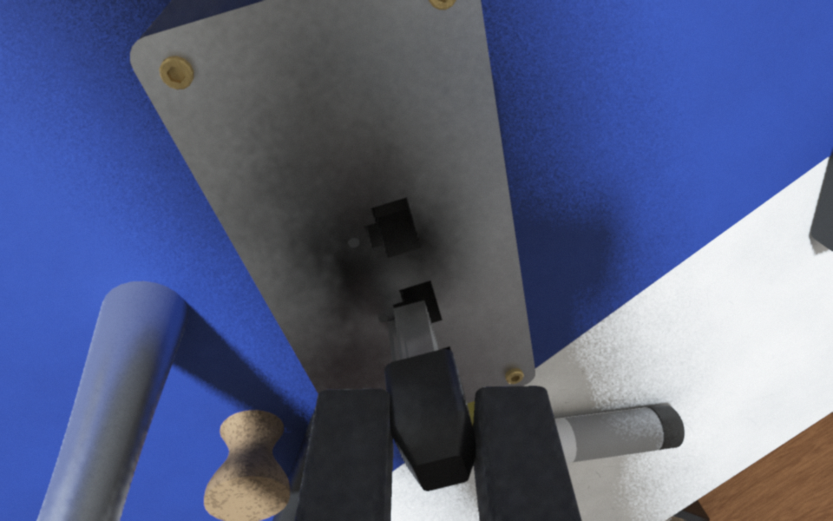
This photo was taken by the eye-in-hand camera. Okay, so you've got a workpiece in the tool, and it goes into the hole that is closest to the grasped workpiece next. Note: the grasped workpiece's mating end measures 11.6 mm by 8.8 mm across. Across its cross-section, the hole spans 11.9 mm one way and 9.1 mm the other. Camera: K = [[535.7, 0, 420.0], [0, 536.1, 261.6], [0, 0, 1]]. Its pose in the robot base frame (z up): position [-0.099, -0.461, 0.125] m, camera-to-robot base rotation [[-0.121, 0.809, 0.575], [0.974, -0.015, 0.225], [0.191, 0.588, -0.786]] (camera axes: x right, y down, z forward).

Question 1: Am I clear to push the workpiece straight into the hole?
No. Swing the workpiece's rear end 4° to the right, pivoting on its leading end. Move the workpiece 2.3 mm to the right and 3.7 mm toward the viewer. Then push it straight in.
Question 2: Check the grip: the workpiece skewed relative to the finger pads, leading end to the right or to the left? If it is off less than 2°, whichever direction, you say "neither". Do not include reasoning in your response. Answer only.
Left
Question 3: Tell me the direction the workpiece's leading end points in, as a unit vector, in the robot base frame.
[-0.04, 0.05, -1.00]
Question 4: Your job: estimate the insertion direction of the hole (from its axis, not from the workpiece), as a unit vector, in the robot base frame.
[0.00, 0.00, -1.00]
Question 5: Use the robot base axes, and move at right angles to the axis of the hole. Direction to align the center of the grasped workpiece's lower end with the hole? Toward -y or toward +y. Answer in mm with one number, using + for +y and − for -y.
+1.0
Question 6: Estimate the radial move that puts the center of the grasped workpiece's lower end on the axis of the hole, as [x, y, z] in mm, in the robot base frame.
[-4.2, 1.0, 0.0]
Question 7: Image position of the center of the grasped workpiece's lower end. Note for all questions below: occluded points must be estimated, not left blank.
(415, 322)
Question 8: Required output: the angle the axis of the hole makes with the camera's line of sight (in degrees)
43
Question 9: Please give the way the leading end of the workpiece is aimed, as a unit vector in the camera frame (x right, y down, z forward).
[-0.13, -0.62, 0.77]
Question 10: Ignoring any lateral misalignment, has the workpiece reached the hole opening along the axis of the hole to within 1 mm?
Yes
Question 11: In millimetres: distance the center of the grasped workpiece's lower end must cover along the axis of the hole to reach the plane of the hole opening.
0.5 mm
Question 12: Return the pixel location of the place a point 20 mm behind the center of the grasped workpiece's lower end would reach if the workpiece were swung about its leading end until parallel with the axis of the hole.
(434, 395)
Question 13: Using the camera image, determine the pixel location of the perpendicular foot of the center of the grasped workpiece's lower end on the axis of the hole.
(421, 307)
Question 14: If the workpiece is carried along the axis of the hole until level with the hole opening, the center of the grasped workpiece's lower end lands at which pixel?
(414, 320)
